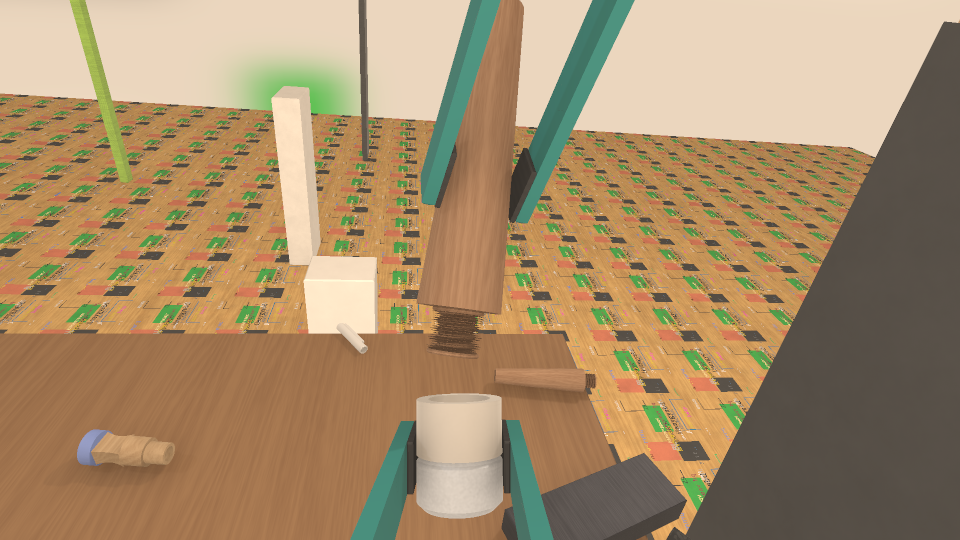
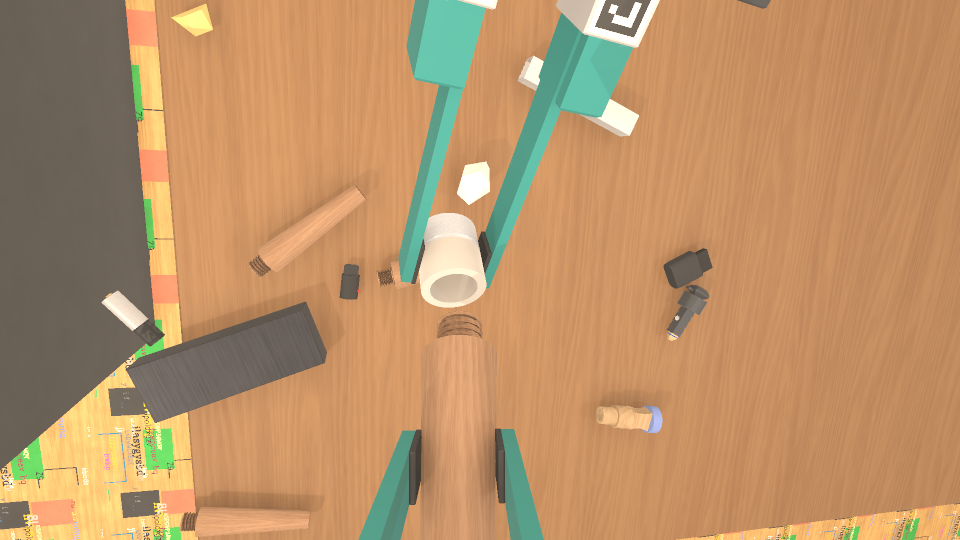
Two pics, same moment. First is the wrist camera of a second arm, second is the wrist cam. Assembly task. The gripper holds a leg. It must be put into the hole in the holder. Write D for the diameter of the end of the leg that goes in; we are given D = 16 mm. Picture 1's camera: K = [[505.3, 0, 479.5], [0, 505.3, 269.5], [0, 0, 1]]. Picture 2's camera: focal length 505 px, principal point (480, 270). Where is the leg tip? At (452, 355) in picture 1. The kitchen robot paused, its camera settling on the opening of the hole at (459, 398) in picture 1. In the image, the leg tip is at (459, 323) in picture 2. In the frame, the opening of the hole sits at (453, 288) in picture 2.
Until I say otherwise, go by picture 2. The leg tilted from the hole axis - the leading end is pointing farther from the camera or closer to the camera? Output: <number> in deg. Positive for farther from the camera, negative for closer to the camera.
4.1
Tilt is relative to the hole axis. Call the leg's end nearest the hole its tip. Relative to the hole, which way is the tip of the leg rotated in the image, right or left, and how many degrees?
Right, 7.3 degrees
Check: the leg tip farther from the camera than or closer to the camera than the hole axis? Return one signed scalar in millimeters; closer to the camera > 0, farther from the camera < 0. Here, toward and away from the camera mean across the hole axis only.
-4.9
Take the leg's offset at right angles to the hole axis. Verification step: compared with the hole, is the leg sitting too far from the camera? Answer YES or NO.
YES
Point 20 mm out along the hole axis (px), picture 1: (458, 326)
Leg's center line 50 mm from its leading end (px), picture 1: (475, 188)
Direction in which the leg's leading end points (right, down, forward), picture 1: [-0.13, 0.99, -0.11]
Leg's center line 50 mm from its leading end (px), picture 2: (458, 465)
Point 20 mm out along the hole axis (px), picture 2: (460, 336)
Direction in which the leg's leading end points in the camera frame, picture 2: [-0.02, -0.74, 0.67]
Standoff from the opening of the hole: 11.7 mm
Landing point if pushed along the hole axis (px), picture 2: (455, 296)
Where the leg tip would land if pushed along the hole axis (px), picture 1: (452, 396)
